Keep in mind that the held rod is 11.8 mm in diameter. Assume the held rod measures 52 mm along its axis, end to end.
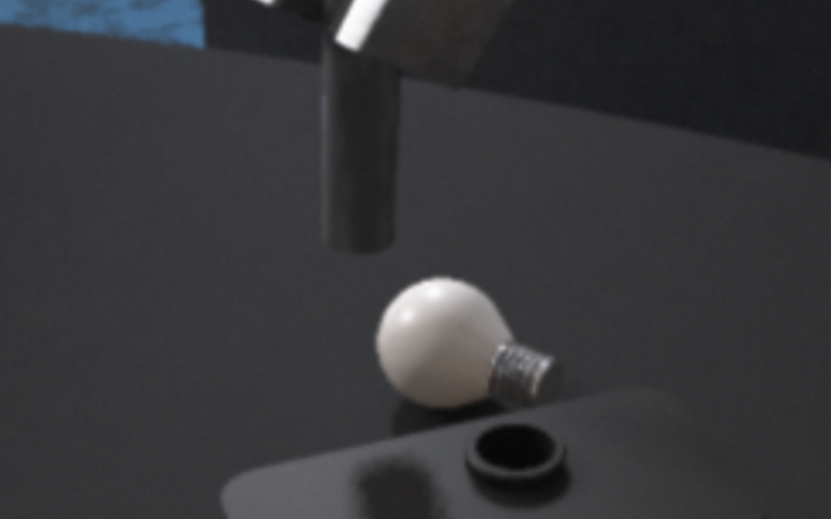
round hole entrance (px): (515, 446)
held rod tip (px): (359, 235)
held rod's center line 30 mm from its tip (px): (362, 67)
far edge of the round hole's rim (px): (513, 423)
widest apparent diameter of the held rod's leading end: 72 px
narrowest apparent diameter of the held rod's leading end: 38 px
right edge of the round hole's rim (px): (556, 446)
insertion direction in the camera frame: [0.00, 0.80, 0.61]
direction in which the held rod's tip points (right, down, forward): [-0.06, 0.75, 0.66]
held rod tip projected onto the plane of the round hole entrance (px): (363, 346)
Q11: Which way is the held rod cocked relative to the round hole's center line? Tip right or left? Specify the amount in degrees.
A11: left, 3°
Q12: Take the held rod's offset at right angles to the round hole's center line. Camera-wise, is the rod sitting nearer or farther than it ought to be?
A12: farther
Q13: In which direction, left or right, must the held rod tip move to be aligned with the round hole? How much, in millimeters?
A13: right, 24 mm
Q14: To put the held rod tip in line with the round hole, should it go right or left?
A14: right
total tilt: 5°
